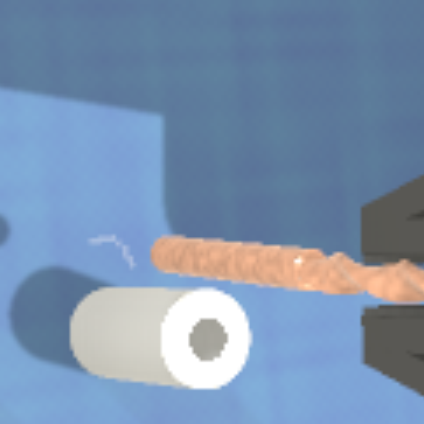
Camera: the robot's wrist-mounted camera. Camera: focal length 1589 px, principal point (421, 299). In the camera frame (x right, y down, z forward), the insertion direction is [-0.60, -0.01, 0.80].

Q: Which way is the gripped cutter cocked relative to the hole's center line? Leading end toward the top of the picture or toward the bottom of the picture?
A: up
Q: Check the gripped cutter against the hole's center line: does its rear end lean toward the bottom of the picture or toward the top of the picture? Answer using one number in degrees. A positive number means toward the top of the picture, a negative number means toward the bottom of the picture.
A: -3.4
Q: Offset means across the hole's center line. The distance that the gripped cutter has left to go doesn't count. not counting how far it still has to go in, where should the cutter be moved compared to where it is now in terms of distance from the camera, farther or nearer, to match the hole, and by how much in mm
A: farther, 6.4 mm
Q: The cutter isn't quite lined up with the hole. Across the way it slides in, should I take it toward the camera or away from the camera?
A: away
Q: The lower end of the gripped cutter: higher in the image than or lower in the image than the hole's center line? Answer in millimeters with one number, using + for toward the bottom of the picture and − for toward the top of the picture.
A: -8.6
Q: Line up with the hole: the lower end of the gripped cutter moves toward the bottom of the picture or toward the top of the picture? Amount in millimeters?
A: 8.6 mm down
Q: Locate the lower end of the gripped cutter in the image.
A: (165, 254)
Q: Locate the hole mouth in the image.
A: (208, 339)
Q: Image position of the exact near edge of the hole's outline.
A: (188, 339)
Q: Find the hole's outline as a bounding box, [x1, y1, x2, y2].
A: [188, 317, 227, 361]
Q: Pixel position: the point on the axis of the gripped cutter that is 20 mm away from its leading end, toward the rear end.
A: (266, 265)
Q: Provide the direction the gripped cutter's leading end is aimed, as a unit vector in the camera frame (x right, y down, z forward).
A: [-0.59, -0.07, 0.81]
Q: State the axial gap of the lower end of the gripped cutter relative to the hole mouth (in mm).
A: 2.2
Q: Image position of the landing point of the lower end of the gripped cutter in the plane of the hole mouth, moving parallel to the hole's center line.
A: (155, 254)
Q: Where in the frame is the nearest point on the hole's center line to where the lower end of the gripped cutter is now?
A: (218, 340)
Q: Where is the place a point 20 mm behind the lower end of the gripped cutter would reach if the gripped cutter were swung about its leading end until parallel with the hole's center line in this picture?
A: (268, 252)
